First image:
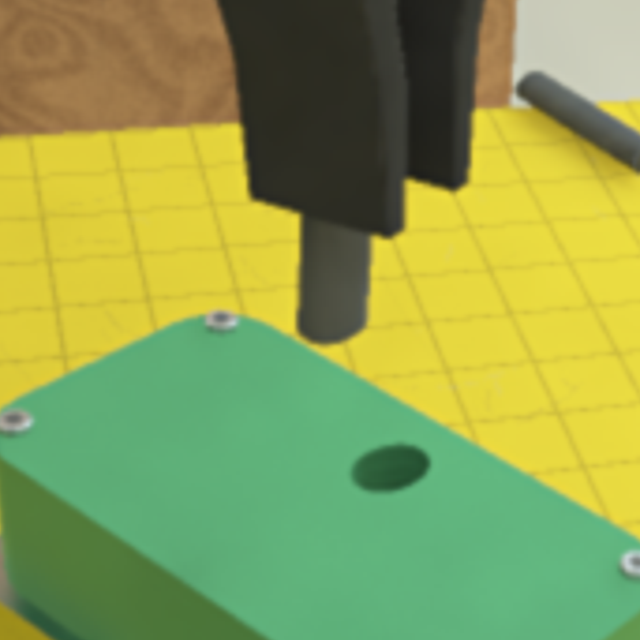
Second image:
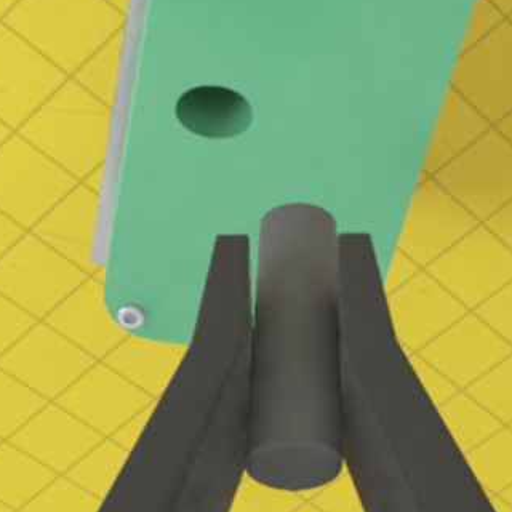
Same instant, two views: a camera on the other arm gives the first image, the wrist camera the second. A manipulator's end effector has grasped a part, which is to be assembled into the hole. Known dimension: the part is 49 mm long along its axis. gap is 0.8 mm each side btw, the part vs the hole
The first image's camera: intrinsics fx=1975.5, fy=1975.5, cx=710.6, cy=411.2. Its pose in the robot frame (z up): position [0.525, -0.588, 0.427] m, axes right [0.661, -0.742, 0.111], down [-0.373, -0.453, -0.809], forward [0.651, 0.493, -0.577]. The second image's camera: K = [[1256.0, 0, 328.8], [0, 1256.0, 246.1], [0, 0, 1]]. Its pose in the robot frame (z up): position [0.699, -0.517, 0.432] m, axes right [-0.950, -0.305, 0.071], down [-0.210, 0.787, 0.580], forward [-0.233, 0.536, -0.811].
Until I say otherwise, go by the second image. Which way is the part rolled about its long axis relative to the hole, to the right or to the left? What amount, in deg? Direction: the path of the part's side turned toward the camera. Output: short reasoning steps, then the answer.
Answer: Across its leading end, its midline runs from (265, 223) to (331, 223)
Matched to the hole, that would run from (266, 217) to (330, 229)
So it's rolled about 13° to the left
Answer: left, 13°

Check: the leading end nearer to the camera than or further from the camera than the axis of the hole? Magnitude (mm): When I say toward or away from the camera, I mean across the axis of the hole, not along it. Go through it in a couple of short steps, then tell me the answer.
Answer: The second image: leading end at (298, 223), hole at (214, 112)
The first image: leading end at (331, 328), hole at (390, 467)
Let g be the gap along the axis, d the offset away from the second image's camera, and s the offset to the right in the second image
s ≈ 12.0 mm
In the second image it looks 15.7 mm out along the axis: 0.49 g + 0.87 d - 0.05 s = 15.7
In the first image it looks 17.8 mm out along the axis: 0.79 g + 0.31 d - 0.53 s = 17.8
Solving: g = 29.8 mm, d = 1.9 mm
Answer: further, 1.9 mm

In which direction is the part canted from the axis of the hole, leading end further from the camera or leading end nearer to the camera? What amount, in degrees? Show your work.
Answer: If it were straight, the part would be seen about 35° from end-on
It's seen about 34° from end-on
Its rear end leans 35 - 34 = 1° nearer to the camera, so its leading end points further from the camera
Answer: further, 1°

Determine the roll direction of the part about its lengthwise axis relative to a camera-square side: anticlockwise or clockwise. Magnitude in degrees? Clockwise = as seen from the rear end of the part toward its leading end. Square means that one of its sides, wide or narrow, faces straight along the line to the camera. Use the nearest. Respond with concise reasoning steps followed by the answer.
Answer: Across its leading end, its midline runs from (265, 223) to (331, 223)
Square to the camera, that would run from (265, 223) to (331, 224)
So it's rolled about 2° anticlockwise
Answer: anticlockwise, 2°

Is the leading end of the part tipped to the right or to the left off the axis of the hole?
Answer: right

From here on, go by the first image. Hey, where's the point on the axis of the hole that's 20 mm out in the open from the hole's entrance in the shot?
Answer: (393, 350)

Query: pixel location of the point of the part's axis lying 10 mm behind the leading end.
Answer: (335, 260)

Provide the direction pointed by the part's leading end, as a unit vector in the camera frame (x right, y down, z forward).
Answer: [-0.15, 0.83, 0.53]

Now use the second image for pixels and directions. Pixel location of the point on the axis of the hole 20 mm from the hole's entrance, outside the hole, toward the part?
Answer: (213, 179)

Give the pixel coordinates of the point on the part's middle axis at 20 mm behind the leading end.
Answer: (296, 309)

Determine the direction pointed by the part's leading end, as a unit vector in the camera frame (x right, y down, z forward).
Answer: [-0.01, -0.57, 0.82]

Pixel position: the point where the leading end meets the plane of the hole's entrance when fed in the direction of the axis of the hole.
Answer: (289, 120)

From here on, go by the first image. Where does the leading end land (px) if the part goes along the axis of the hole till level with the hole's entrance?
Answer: (331, 508)
